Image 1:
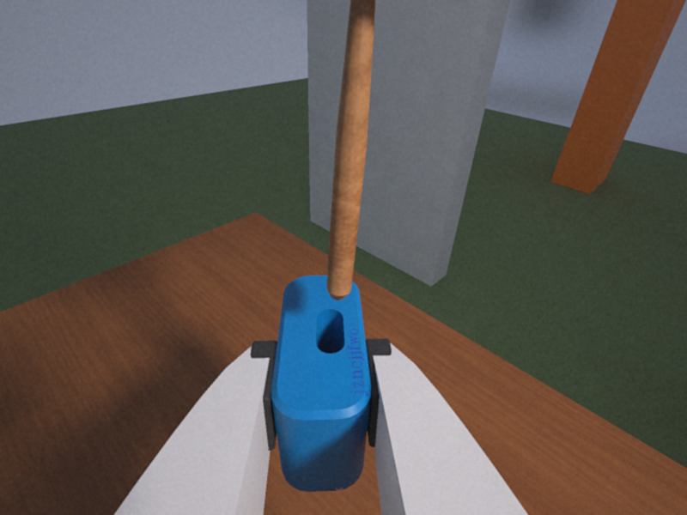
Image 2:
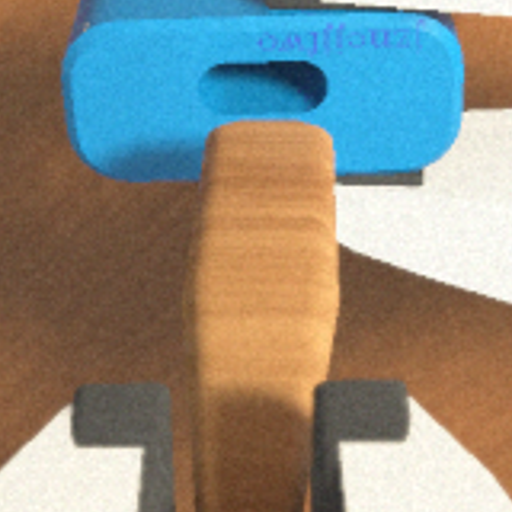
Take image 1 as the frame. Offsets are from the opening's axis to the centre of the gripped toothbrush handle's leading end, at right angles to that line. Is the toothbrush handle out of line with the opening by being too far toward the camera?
Yes
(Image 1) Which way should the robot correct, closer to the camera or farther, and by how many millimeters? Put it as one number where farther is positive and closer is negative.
+1 mm
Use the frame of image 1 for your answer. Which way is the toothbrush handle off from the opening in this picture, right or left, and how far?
Right, 2 mm
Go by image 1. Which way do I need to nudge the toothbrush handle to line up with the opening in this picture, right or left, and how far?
Left, 2 mm
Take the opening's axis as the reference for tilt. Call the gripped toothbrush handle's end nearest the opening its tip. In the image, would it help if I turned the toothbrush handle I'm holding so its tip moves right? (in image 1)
Yes
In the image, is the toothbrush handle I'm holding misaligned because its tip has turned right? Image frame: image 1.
No
